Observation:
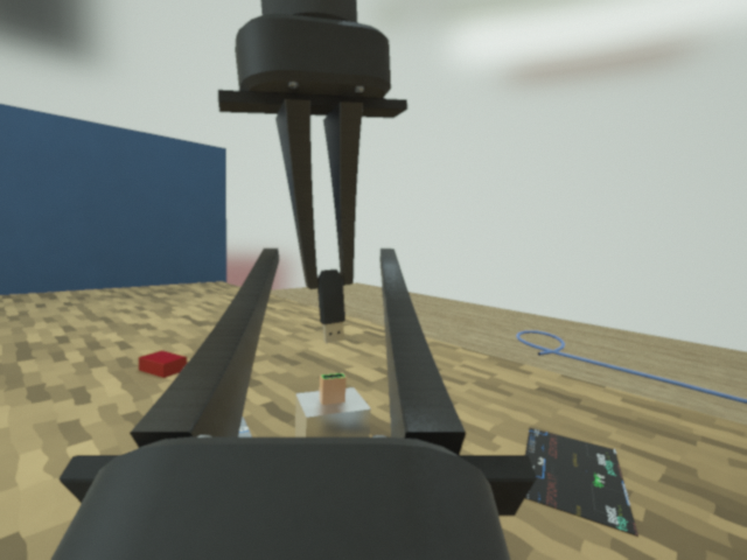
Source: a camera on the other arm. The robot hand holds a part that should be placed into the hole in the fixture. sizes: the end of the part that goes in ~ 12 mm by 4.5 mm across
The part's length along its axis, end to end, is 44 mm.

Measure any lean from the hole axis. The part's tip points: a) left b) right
b
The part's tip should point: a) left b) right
a
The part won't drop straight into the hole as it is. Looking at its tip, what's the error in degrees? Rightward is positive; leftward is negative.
+6°
